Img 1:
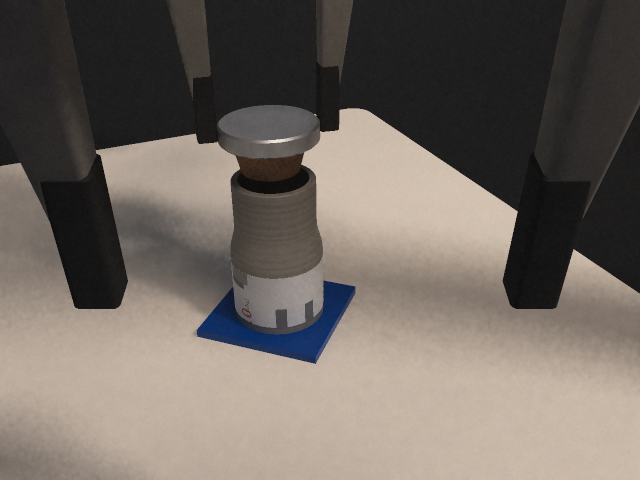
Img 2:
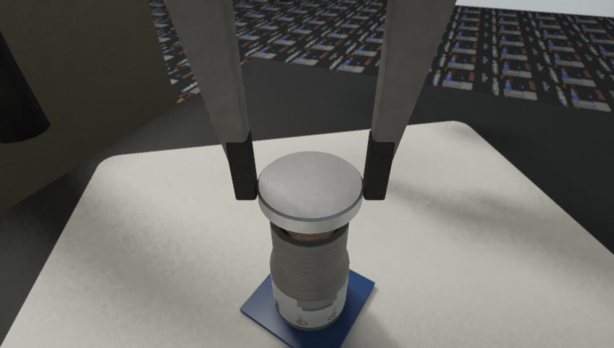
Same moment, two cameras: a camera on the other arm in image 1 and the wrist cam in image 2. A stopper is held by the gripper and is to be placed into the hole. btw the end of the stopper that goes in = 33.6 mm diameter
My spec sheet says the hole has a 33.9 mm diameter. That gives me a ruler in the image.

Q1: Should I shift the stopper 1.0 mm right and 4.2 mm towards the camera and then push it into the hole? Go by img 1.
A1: Yes. It's already straight, so go ahead.
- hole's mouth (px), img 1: (273, 177)
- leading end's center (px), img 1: (270, 168)
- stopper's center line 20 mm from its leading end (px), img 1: (268, 128)
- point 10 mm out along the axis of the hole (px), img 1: (272, 158)
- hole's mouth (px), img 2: (309, 215)
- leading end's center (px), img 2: (310, 217)
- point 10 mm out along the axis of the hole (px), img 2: (309, 200)
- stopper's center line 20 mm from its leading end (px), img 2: (310, 186)
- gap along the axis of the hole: 2.8 mm
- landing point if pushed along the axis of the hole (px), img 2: (310, 221)
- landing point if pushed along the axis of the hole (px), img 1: (270, 174)
